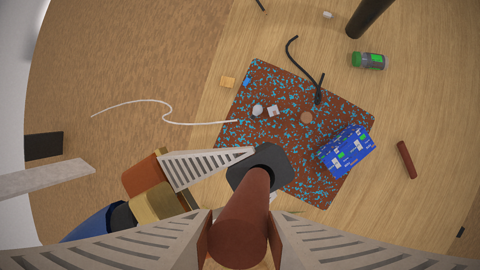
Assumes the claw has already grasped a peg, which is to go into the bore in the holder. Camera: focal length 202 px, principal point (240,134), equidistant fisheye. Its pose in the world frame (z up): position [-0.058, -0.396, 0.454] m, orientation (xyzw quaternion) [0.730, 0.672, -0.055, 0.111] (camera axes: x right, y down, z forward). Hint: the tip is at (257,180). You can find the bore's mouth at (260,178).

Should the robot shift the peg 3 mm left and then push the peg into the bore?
Not yet. That move goes the wrong way. Tilt the peg's back end 8 deg right, pivoting on its tip. Shift the peg 3 mm right. Then slide it straight in.
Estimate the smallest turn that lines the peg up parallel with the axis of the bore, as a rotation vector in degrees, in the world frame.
[-8, 1, -1]
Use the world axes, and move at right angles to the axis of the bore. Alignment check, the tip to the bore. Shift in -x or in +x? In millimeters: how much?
0 mm
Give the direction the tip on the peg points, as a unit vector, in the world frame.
[0.08, -0.08, -0.99]
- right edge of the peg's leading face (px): (270,180)
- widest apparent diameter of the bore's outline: 30 px
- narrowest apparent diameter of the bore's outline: 29 px
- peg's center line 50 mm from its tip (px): (251,199)
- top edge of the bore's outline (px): (260,164)
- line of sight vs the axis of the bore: 14 deg
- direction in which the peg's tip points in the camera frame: [0.15, 0.00, 0.99]
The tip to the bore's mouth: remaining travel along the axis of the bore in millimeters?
Hard to tell when looking along the axis: about 0 to 14 mm. A side view would settle it.
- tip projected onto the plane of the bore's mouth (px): (257,179)
